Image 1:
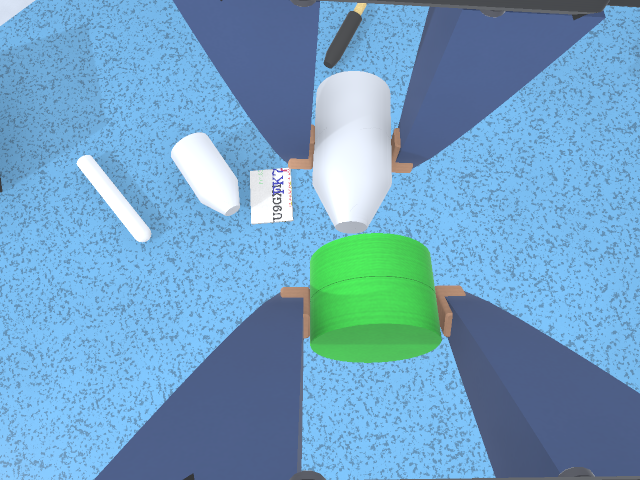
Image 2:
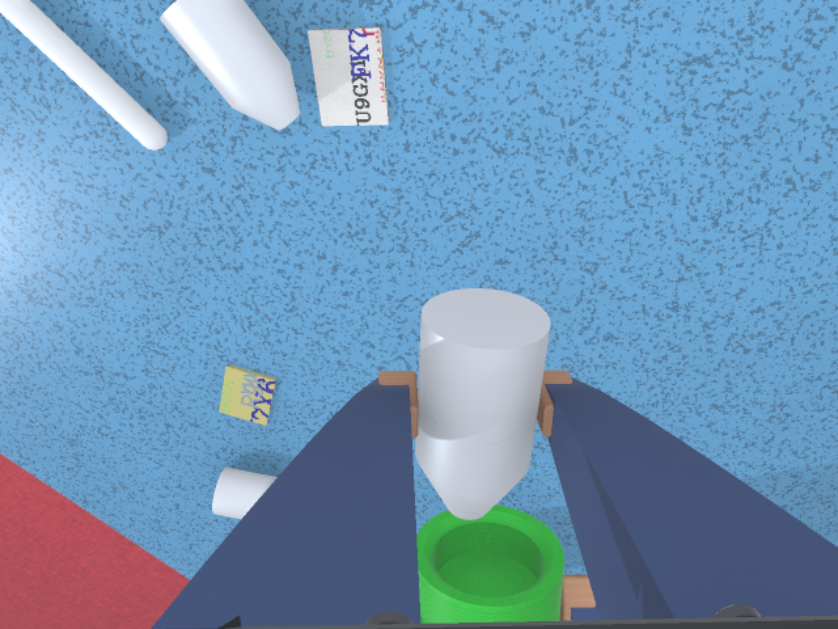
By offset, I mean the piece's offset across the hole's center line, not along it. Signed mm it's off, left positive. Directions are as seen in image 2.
4.8 mm
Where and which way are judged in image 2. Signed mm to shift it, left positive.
-4.8 mm
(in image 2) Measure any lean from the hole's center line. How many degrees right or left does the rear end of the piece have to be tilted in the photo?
3° left.
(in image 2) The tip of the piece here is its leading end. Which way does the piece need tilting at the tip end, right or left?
Right
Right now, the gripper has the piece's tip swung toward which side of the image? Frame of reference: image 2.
Left
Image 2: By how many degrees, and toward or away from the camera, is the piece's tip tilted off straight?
7 degrees, away from the camera.
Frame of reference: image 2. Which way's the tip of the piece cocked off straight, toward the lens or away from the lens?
Away
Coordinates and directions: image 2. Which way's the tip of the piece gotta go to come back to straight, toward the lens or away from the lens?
Toward
